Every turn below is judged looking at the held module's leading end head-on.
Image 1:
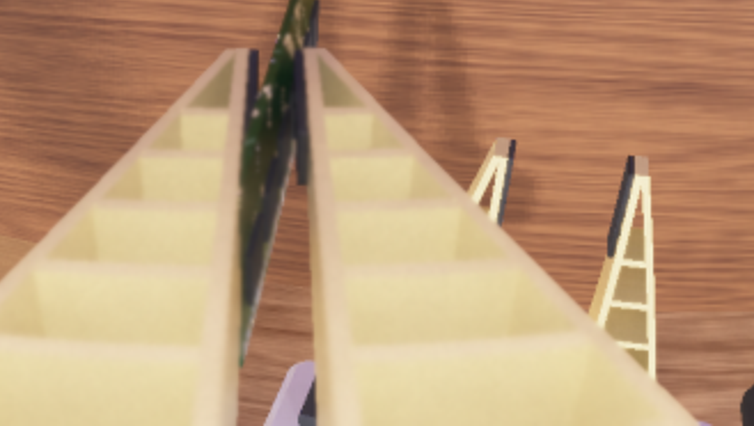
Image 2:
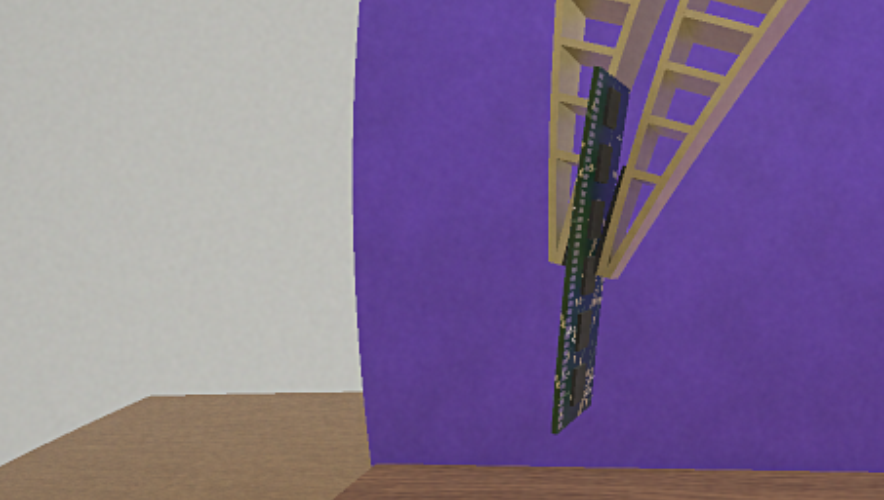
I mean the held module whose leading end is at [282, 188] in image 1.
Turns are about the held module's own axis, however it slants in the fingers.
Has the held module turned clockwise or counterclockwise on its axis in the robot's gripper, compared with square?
Counterclockwise
